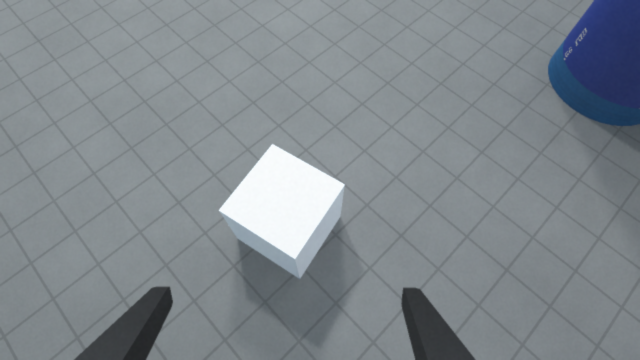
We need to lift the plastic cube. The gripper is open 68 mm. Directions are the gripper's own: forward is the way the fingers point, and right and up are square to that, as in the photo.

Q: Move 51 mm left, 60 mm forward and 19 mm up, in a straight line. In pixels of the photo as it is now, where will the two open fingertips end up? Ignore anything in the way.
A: (96, 161) and (257, 161)

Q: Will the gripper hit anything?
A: Yes.

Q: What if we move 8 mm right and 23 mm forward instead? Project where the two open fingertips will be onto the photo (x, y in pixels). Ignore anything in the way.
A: (217, 249) and (410, 250)

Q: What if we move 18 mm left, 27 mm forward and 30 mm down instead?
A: (164, 307) and (336, 308)
